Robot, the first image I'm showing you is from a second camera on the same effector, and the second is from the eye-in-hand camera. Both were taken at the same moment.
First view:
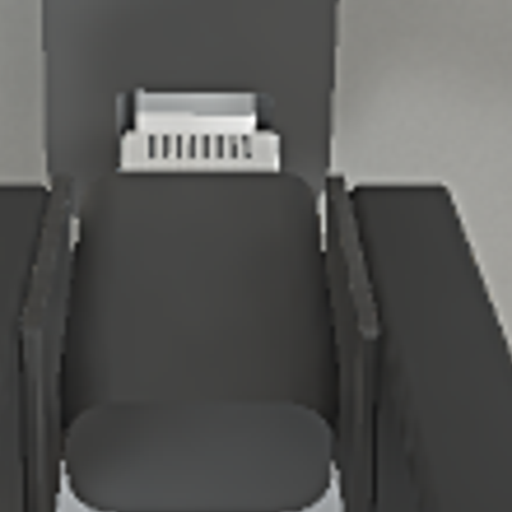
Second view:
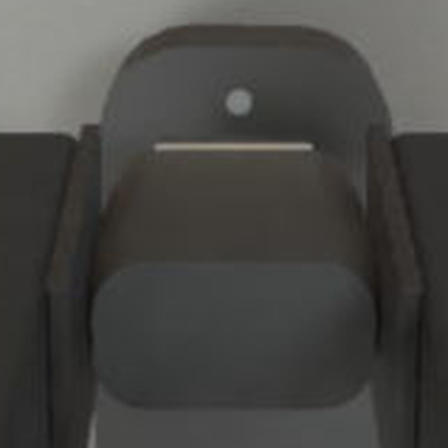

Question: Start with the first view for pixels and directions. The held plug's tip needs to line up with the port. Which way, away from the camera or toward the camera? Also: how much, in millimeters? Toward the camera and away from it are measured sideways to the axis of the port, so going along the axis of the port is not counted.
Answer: Toward, 1 mm
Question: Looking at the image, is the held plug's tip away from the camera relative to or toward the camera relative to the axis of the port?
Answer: Away
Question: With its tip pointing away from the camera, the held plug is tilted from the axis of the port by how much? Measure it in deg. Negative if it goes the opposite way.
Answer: 0
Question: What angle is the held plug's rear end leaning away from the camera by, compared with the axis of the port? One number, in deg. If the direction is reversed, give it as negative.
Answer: 0
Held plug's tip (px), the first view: (199, 167)
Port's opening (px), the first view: (195, 130)
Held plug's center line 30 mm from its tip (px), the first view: (199, 418)
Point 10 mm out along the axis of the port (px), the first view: (195, 196)
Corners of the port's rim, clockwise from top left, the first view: (118, 91), (273, 93), (271, 168), (119, 166)
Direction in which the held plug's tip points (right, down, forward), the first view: [0.00, -0.37, 0.93]
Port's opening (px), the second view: (237, 179)
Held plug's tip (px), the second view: (233, 186)
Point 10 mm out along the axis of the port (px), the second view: (238, 213)
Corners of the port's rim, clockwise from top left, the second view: (159, 134), (317, 136), (316, 225), (157, 222)
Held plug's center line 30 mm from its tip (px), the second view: (233, 314)
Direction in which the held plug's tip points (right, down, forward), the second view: [0.00, -0.04, 1.00]
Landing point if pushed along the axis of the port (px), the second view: (233, 171)
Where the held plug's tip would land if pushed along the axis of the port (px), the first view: (199, 137)
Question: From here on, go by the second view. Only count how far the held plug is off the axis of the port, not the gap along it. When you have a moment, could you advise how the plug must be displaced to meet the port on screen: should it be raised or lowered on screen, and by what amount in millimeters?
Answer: Lowered, 1 mm
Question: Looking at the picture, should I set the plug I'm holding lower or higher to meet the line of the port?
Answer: lower
